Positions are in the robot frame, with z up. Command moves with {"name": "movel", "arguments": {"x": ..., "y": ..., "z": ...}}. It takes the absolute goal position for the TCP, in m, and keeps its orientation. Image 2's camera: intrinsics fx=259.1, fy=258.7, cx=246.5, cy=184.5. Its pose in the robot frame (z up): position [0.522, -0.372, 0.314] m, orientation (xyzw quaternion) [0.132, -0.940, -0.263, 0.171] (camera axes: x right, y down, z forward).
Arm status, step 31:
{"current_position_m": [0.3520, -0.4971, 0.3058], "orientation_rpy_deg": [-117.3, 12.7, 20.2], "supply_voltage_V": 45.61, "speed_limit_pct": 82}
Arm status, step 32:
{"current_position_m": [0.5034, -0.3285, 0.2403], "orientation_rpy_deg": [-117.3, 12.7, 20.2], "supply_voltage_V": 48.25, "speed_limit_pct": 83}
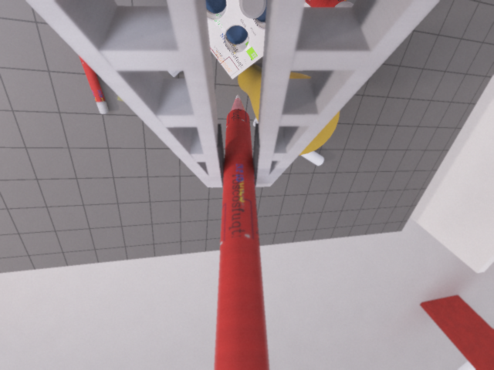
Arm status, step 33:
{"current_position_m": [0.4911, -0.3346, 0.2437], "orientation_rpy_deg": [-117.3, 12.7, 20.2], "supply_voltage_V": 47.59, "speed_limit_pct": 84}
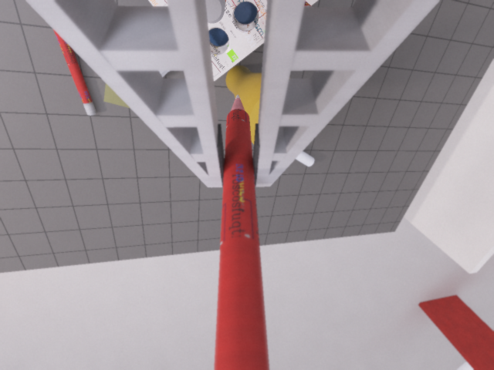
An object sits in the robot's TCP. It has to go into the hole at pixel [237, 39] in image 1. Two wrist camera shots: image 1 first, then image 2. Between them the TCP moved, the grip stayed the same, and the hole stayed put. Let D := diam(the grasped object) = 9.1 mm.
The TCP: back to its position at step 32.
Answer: {"name": "movel", "arguments": {"x": 0.5034, "y": -0.3285, "z": 0.2403}}
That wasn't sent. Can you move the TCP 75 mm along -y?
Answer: {"name": "movel", "arguments": {"x": 0.4911, "y": -0.4096, "z": 0.2437}}
